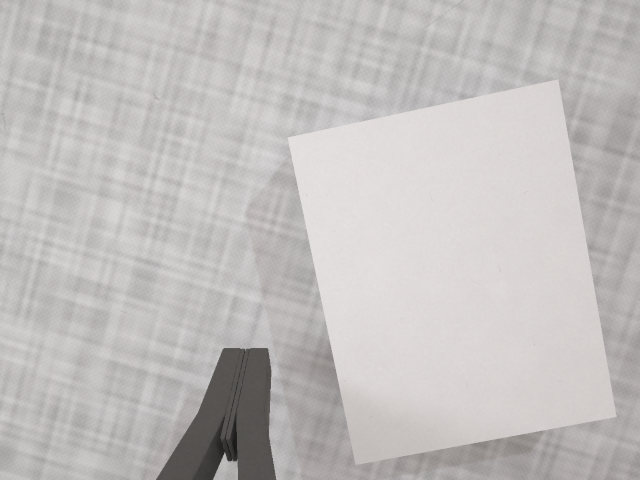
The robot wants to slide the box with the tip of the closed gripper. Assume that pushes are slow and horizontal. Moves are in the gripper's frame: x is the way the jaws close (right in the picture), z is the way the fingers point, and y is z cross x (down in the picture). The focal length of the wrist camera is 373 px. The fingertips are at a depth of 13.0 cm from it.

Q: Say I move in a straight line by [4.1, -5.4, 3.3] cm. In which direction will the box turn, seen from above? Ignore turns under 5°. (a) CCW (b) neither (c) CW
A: c

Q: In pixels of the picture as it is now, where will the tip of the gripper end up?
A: [364, 175]
